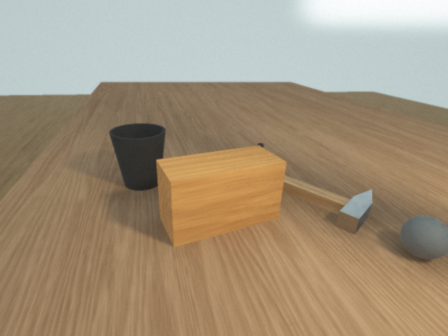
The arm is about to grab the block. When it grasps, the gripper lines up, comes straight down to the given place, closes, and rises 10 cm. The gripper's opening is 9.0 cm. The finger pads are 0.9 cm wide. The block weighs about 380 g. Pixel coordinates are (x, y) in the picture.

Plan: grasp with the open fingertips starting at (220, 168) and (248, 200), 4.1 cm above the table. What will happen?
It's held firmly, and lifts cleanly.
